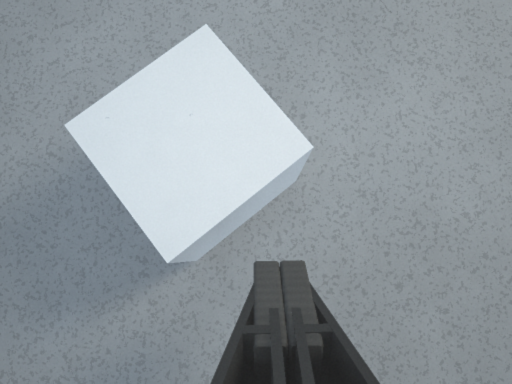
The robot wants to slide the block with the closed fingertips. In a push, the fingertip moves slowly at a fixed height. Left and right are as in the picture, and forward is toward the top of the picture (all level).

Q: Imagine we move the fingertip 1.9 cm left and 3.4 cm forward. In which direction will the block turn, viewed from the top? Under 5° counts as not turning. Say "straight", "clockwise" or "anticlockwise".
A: straight
